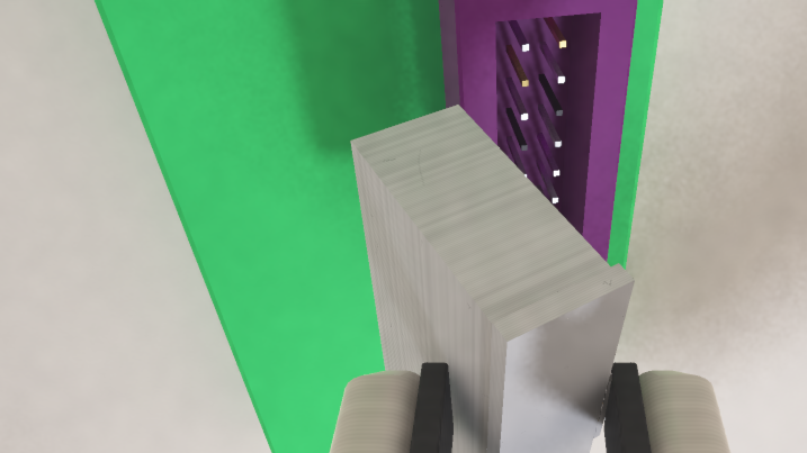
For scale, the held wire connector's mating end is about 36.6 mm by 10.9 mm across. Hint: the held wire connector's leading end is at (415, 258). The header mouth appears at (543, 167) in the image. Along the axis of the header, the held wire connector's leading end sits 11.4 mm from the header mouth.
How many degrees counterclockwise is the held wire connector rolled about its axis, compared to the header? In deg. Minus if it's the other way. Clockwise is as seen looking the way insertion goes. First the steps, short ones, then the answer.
Across its leading end, its midline runs from (370, 276) to (458, 240)
Matched to the header, that would run from (370, 276) to (458, 240)
So it's rolled about 0°
Answer: 0
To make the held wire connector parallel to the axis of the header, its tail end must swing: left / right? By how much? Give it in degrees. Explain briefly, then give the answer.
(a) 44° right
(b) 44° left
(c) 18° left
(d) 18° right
Leading end at (415, 258)
20 mm back along its center line: (513, 389)
If it were straight, that would be at (442, 397)
The difference has a component of 67.3 px right
At about 10.64 px/mm, that's 67.3 / 10.64 = 6.3 mm
Its tail end leans asin(6.3 / 20) = 18° that way, so its leading end points left
Answer: c
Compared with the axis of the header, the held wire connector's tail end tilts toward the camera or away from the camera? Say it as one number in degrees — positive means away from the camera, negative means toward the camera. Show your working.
If it were straight, the held wire connector would be seen about 40° from end-on
It's seen about 52° from end-on
Its tail end leans 52 - 40 = 12° away from the camera, so its leading end points toward the camera
Answer: 12
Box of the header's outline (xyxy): [495, 12, 601, 286]
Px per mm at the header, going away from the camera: 6.8
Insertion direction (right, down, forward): [-0.22, -0.70, 0.68]
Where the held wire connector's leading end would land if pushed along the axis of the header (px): (403, 197)
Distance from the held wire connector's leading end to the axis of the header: 17.3 mm
